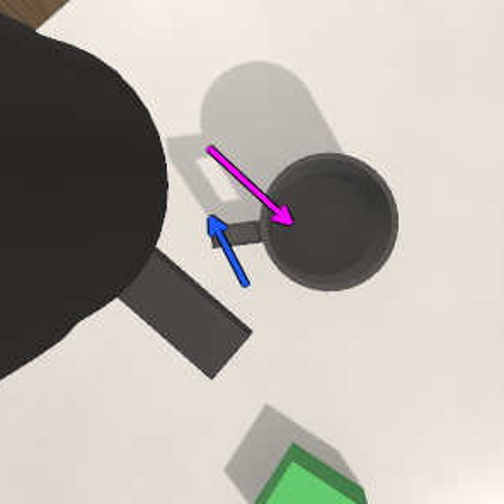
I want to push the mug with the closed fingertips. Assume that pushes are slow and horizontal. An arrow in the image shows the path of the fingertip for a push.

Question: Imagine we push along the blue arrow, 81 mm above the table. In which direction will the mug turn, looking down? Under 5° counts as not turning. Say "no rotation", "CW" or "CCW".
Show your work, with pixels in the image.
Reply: The push goes from [245, 284] to [211, 218].
In the image, it goes mostly up.
The center of mass is at [314, 225].
The push's line passes left of the center of mass.
Pushing up, left of the center of mass, turns it clockwise.
Answer: CW
